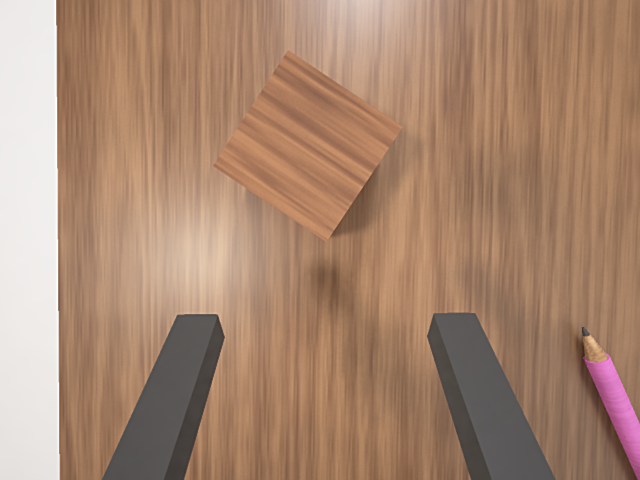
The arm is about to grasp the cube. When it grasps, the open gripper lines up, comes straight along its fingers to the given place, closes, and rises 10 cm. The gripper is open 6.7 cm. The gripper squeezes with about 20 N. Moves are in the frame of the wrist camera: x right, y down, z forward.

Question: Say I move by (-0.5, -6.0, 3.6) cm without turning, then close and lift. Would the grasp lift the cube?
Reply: No.

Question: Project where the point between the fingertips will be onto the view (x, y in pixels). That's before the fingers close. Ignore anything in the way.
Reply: (312, 164)

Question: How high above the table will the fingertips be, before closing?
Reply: 4.9 cm
